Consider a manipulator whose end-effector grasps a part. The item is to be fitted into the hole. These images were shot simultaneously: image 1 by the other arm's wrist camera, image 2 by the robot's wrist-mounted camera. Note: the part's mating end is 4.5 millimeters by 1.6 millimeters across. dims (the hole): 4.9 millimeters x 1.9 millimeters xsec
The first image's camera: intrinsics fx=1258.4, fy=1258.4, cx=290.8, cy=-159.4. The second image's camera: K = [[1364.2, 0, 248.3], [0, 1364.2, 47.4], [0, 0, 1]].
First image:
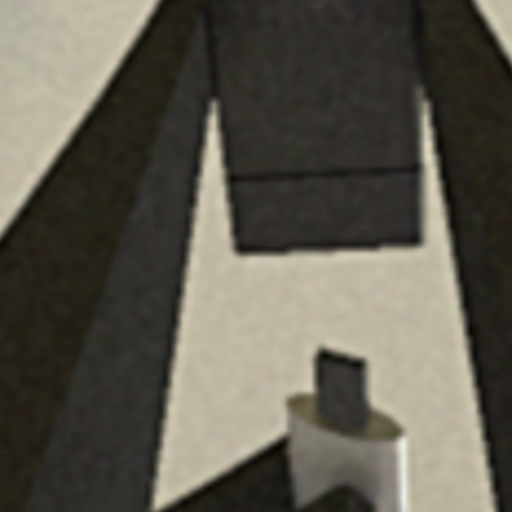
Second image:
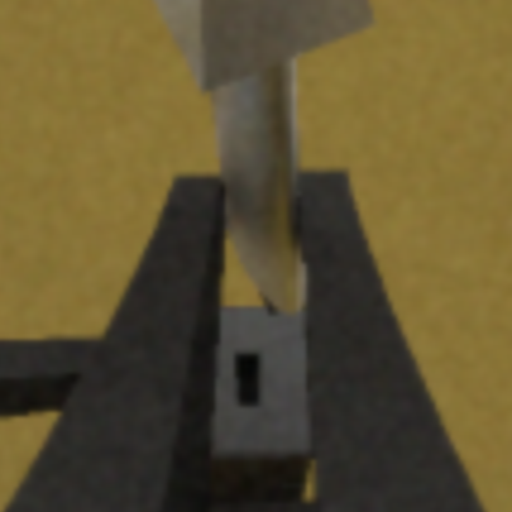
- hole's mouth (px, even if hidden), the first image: (328, 200)
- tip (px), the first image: (339, 358)
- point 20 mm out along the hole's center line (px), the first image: (341, 376)
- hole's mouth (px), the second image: (248, 378)
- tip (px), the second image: (267, 290)
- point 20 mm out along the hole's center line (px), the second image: (254, 284)
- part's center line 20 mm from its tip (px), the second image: (256, 165)
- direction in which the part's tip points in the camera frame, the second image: [0.05, 0.57, 0.82]
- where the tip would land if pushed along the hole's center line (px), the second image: (260, 379)
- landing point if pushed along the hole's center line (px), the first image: (326, 191)
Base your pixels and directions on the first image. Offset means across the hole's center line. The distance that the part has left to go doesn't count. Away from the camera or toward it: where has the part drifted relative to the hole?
Away from it
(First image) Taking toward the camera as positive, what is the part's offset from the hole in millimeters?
-1 mm
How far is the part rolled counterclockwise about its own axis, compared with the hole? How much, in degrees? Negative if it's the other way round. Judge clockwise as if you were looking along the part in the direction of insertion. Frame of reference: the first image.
23.3
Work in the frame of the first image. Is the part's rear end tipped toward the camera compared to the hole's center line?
yes
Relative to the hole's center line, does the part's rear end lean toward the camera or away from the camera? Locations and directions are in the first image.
toward
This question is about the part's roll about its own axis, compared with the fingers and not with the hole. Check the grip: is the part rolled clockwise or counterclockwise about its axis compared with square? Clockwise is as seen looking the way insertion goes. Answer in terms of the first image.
counterclockwise
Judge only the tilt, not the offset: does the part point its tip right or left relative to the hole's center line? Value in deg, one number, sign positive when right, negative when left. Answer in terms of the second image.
4.2
